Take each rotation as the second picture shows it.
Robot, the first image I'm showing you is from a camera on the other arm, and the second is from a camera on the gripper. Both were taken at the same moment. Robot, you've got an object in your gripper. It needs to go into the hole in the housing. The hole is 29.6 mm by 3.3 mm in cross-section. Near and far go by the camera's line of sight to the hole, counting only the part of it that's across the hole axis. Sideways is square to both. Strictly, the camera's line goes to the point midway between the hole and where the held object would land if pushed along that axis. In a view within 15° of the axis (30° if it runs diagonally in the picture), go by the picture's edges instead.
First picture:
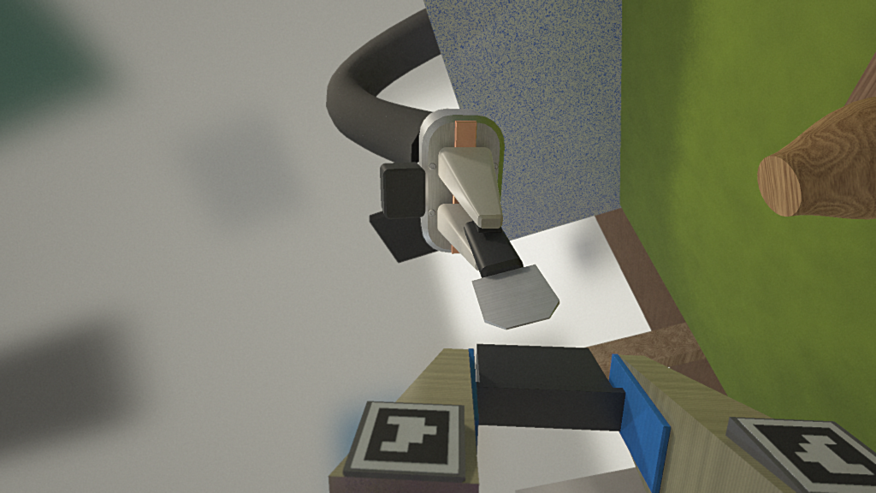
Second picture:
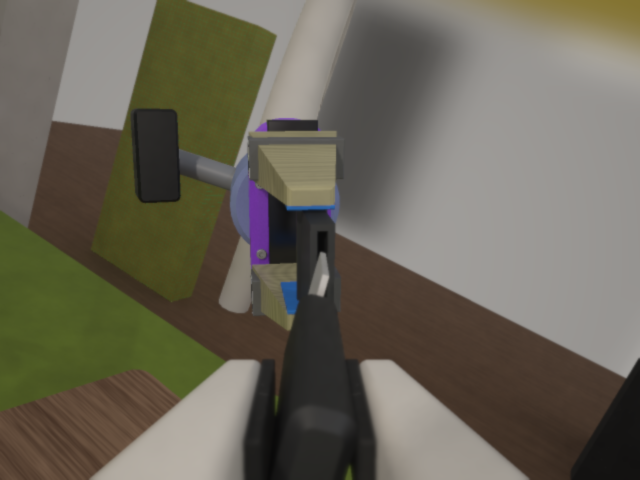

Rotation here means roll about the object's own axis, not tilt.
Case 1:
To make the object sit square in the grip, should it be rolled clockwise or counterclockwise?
counterclockwise
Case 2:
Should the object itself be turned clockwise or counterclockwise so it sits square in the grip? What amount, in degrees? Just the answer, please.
15° counterclockwise
